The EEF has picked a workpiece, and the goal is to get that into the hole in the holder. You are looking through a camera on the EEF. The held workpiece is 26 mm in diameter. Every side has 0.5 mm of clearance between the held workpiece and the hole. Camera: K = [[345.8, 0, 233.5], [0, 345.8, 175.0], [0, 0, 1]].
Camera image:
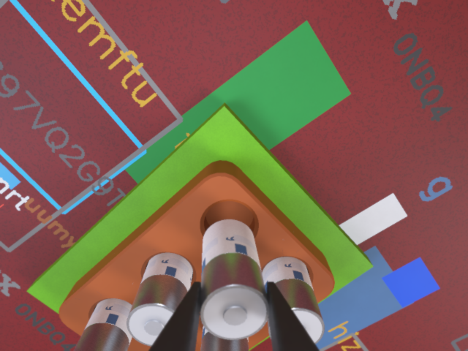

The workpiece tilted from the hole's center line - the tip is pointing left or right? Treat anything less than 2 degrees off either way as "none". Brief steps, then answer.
Tip at [228, 241]
50 mm back along its center line: [235, 314]
If it were straight, that would be at [226, 315]
The difference has a component of 8.6 px right
At about 2.69 px/mm, that's 8.6 / 2.69 = 3.2 mm
Its back end leans asin(3.2 / 50) = 4° that way, so its tip points left
Answer: Left
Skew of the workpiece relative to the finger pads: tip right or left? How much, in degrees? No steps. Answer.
4 degrees left
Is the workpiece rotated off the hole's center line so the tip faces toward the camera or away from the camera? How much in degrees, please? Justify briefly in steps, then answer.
If it were straight, the workpiece would be seen about 33° from end-on
It's seen about 32° from end-on
Its back end leans 33 - 32 = 1° toward the camera, so its tip points away from the camera
Answer: 1 degree away
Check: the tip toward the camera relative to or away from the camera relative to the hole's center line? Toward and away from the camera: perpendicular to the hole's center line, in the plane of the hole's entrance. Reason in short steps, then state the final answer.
Tip at [228, 241], hole at [229, 225]
Gap along the axis ≈ 9.0 mm
Pushed straight in, it lands at [228, 232]
Its miss has a component of 6.6 px away from the camera
Scale that way ≈ 1.65 px/mm
Offset = 6.6 / 1.65 = 4.0 mm
Answer: Away
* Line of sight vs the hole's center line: 30 degrees
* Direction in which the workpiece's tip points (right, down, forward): [-0.06, -0.36, 0.93]
